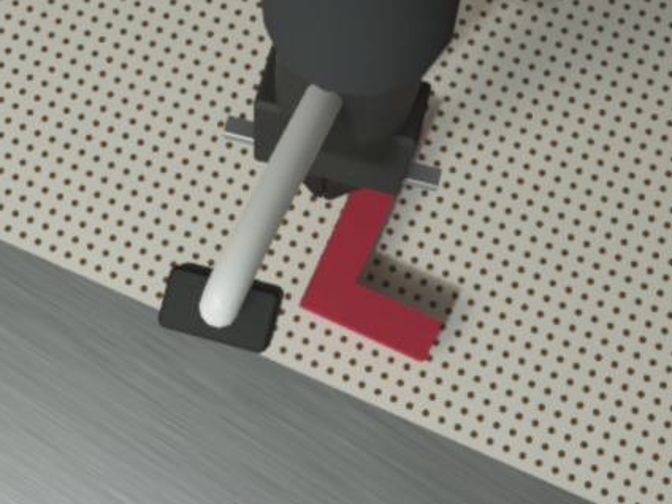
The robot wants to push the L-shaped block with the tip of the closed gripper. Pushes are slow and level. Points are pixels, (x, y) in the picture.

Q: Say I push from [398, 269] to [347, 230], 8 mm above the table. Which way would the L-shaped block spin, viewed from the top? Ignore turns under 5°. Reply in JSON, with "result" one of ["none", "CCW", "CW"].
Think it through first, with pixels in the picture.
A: In the picture, it goes mostly left.
The center of mass is at [369, 249].
The push's line passes through the center of mass.
Pushing left, through the center of mass, slides it with almost no turn.
Answer: {"result": "none"}
